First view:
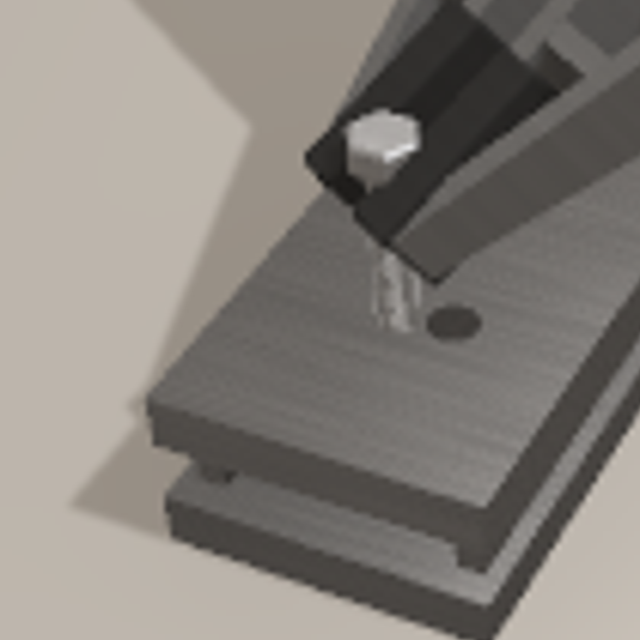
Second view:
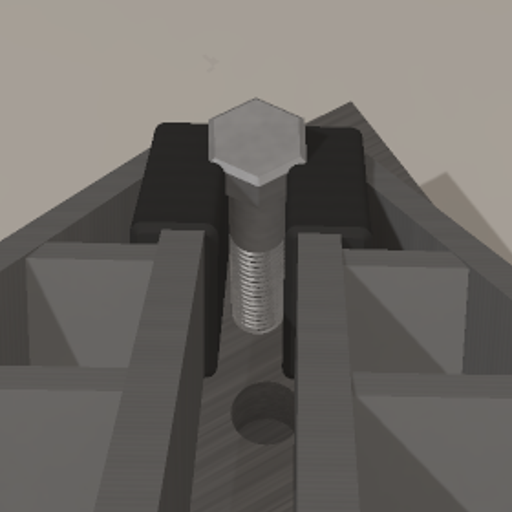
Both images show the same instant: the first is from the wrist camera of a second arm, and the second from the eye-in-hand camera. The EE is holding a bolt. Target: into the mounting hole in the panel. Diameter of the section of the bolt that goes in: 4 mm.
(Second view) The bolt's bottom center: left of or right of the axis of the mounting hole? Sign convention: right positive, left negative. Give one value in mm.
-0.7

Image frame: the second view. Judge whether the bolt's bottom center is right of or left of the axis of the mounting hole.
Left

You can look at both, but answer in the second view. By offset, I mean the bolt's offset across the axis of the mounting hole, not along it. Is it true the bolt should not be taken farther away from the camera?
Yes

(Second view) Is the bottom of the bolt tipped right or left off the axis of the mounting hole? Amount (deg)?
0°

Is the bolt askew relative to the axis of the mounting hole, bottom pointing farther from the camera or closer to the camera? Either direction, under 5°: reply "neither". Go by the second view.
neither
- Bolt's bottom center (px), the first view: (398, 320)
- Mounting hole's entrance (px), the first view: (453, 323)
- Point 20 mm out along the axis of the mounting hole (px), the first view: (445, 152)
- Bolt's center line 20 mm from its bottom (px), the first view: (383, 145)
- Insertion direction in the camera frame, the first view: [0.00, 0.66, 0.75]
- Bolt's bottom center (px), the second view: (257, 313)
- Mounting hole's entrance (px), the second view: (266, 412)
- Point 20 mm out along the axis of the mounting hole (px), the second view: (268, 268)
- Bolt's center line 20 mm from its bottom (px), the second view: (257, 150)
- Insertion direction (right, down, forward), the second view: [-0.07, 0.52, 0.85]
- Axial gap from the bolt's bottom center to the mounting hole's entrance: 3.9 mm
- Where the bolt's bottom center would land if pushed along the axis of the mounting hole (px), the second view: (257, 339)
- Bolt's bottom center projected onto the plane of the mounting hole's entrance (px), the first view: (400, 351)

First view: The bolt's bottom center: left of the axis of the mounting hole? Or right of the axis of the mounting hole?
Left

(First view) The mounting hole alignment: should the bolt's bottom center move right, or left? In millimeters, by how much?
Right, 5.1 mm
